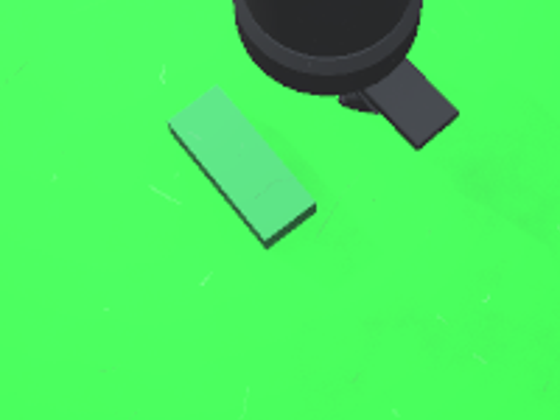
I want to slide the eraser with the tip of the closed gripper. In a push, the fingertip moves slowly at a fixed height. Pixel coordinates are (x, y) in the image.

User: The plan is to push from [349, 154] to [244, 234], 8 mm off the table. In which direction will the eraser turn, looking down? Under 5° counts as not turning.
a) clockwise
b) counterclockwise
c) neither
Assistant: a

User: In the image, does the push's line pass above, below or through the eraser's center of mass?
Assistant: Below it

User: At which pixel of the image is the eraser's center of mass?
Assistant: [241, 167]
